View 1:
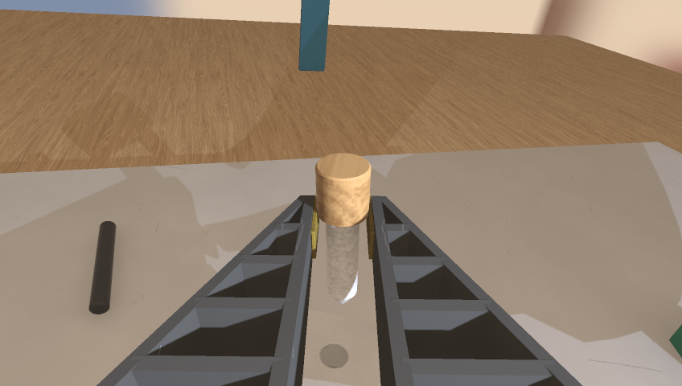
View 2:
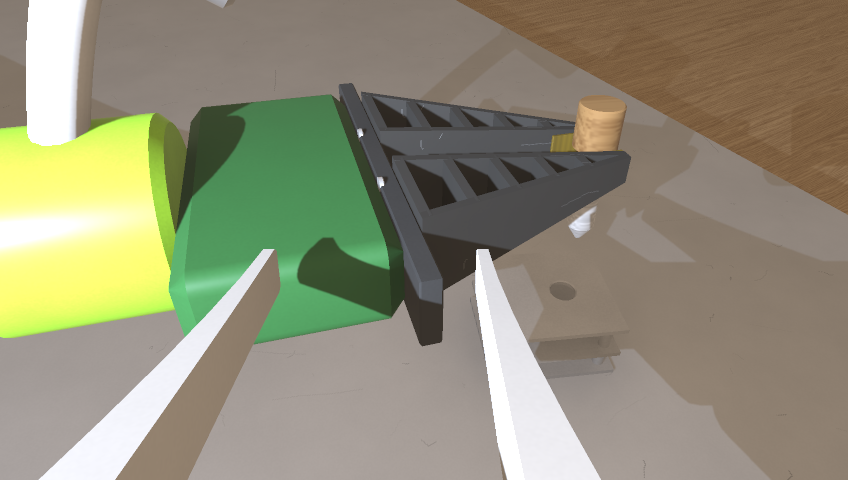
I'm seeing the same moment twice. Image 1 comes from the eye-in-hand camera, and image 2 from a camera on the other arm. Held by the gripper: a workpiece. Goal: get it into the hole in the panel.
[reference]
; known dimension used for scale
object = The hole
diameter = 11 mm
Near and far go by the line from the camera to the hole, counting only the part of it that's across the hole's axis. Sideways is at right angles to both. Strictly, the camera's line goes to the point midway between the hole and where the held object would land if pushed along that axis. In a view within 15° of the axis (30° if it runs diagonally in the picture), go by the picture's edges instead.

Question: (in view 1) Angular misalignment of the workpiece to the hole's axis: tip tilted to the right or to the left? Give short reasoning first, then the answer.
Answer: Tip at [342, 301]
50 mm back along its center line: [343, 181]
If it were straight, that would be at [359, 181]
The difference has a component of 16.1 px to the left
At about 3.45 px/mm, that's 16.1 / 3.45 = 4.7 mm
Its back end leans asin(4.7 / 50) = 5° that way, so its tip points to the right
=> Right

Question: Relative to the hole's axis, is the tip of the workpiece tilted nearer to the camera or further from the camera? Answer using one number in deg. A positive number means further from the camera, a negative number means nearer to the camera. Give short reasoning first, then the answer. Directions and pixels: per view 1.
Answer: If it were straight, the workpiece would be seen about 43° from end-on
It's seen about 42° from end-on
Its back end leans 43 - 42 = 1° nearer to the camera, so its tip points further from the camera
=> 1

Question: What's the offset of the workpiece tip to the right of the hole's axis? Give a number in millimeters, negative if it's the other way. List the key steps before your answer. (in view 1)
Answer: Tip at [342, 301], hole at [334, 354]
Gap along the axis ≈ 30.6 mm
Pushed straight in, it lands at [334, 354]
Its miss has a component of 0.1 px to the right
Scale that way ≈ 2.52 px/mm
Offset = 0.1 / 2.52 = 0.0 mm
=> 0.0
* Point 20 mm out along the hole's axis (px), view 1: [339, 321]
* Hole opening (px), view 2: [563, 290]
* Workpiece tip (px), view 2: [577, 236]
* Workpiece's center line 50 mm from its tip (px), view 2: [600, 117]
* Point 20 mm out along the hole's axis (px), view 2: [572, 256]
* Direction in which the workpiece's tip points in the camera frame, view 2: [0.00, 0.81, 0.59]
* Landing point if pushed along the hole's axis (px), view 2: [563, 290]
